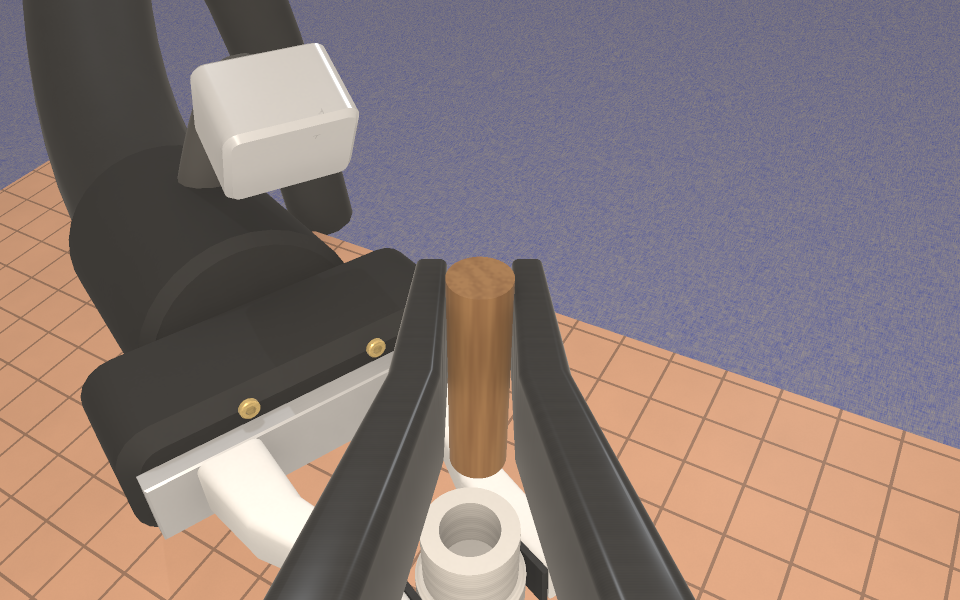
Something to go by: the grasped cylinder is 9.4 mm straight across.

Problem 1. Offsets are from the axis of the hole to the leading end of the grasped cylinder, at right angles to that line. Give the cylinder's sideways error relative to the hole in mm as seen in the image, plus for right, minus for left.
+1 mm
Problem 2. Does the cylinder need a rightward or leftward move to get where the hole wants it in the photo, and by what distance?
Leftward, 1 mm
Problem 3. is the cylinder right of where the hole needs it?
yes
